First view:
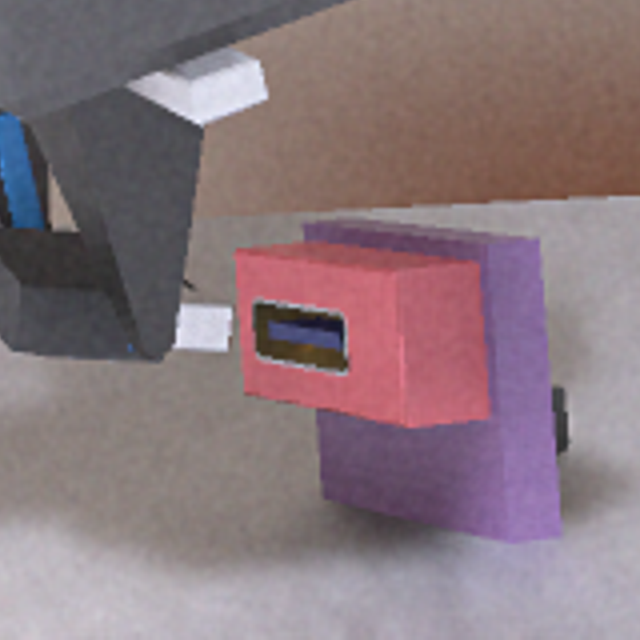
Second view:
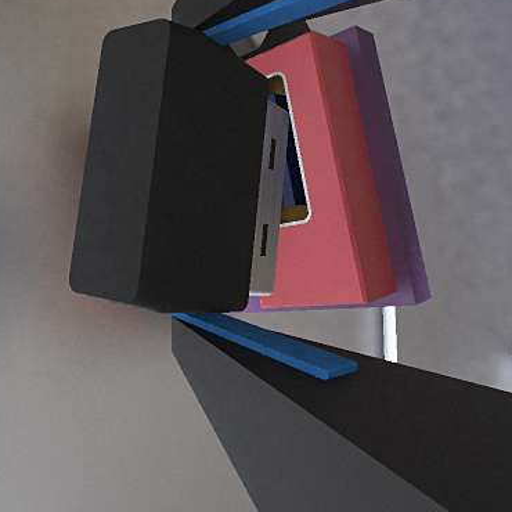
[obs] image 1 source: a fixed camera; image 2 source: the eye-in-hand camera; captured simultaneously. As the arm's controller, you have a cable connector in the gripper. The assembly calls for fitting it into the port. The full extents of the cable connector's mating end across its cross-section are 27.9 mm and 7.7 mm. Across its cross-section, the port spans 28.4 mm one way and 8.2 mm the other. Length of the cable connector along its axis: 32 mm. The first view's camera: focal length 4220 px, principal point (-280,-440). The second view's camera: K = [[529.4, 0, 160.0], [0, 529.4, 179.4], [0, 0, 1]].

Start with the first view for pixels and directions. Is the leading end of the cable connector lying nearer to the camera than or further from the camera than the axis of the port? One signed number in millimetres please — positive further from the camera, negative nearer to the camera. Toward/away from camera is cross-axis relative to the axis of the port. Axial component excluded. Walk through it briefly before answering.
The first view: leading end at (202,300), port at (299,336)
The second view: leading end at (259,200), port at (277,149)
Let g be the gap along the axis, d the offset away from the first view's camera, and s the offset downward in the first view
s ≈ -6.6 mm
In the first view it looks 13.1 mm out along the axis: 0.89 g + 0.46 d = 13.1
In the second view it looks 7.9 mm across the axis (down is positive): -0.91 d + 0.42 s = 7.9
Solving: g = 20.8 mm, d = -11.7 mm
=> -11.7

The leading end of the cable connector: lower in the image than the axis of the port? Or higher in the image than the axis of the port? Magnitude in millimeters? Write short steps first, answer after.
Leading end at (202,300), port at (299,336)
Gap along the axis ≈ 20.9 mm
Pushed straight in, it lands at (331,287)
Its miss has a component of 45.6 px toward the top of the picture
Scale that way ≈ 6.92 px/mm
Offset = 45.6 / 6.92 = 6.6 mm
=> 6.6 mm higher

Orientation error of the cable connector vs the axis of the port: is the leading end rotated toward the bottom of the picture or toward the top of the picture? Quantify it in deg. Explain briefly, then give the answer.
Leading end at (202,300)
30 mm back along its center line: (2,289)
If it were straight, that would be at (13,320)
The difference has a component of 32.0 px toward the top of the picture
At about 7.14 px/mm, that's 32.0 / 7.14 = 4.5 mm
Its rear end leans asin(4.5 / 30) = 9° that way, so its leading end points toward the bottom of the picture
=> 9 degrees down

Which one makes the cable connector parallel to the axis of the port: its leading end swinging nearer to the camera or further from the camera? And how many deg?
8 degrees further

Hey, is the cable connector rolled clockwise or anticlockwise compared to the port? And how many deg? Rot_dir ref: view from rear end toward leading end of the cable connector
12 degrees clockwise

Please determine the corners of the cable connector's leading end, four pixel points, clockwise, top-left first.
(178,248), (234,302), (228,355), (172,298)

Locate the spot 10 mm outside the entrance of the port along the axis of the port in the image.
(239,342)

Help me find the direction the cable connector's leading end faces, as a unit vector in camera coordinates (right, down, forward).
[0.98, 0.08, 0.19]

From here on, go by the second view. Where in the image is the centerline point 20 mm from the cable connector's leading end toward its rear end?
(181,176)

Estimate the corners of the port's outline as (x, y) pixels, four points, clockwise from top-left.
(247,86), (281,72), (309,218), (272,225)

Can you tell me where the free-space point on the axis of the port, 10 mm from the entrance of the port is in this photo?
(246,147)

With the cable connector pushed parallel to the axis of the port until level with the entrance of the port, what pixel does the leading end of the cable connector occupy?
(325,197)
